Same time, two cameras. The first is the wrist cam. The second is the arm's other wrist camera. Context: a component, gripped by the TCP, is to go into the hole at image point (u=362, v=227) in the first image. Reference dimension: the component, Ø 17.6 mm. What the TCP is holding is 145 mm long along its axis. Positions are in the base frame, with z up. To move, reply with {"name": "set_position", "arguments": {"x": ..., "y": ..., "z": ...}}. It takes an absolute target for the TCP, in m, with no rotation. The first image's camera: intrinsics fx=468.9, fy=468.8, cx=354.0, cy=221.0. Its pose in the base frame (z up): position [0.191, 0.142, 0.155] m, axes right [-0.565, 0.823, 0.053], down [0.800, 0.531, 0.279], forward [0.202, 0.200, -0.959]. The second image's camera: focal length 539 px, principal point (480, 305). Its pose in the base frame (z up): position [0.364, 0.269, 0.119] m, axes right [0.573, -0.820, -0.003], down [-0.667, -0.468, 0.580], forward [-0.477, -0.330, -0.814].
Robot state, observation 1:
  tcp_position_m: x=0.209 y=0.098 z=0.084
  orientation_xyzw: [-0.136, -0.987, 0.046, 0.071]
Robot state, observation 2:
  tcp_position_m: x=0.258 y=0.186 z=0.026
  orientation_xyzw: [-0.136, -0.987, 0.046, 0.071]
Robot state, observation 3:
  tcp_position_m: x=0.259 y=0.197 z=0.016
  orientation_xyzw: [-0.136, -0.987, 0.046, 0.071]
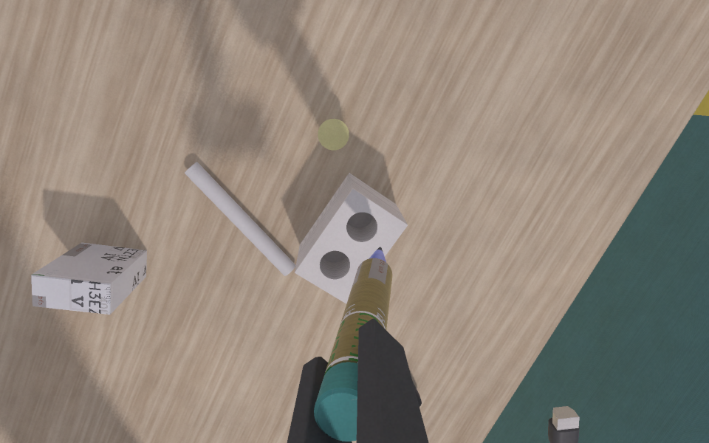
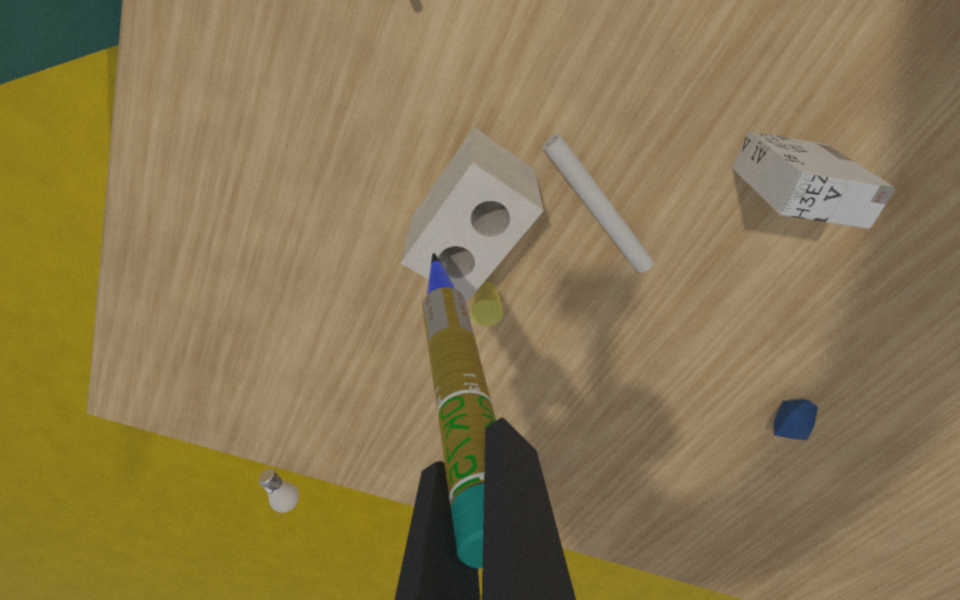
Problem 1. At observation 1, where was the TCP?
x=0.209 y=0.098 z=0.084
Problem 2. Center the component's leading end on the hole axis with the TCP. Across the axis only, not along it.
{"name": "set_position", "arguments": {"x": 0.256, "y": 0.183, "z": 0.016}}
